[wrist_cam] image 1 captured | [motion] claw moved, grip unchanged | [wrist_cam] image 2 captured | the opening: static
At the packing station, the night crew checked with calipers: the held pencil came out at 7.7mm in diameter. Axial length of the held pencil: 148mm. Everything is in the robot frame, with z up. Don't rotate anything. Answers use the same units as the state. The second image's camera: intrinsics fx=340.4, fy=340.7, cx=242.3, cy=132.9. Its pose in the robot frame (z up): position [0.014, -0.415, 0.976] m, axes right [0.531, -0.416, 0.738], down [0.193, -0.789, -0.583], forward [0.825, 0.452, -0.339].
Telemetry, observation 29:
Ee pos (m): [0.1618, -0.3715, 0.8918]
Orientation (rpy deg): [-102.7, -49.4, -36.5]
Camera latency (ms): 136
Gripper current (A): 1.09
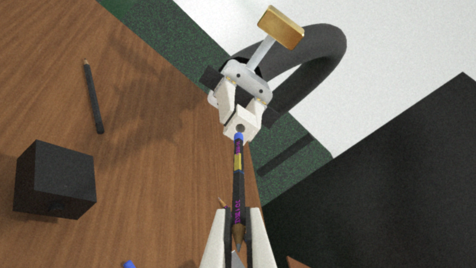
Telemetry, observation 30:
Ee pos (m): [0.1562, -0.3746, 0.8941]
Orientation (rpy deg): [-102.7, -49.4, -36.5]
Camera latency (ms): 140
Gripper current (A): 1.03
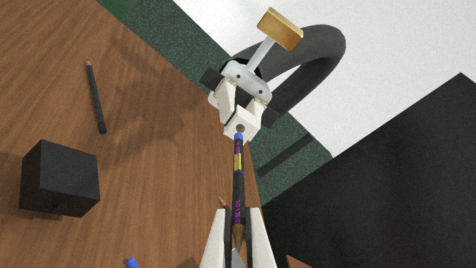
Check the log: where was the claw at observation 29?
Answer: [0.1618, -0.3715, 0.8918]
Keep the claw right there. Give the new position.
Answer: [0.1562, -0.3746, 0.8941]
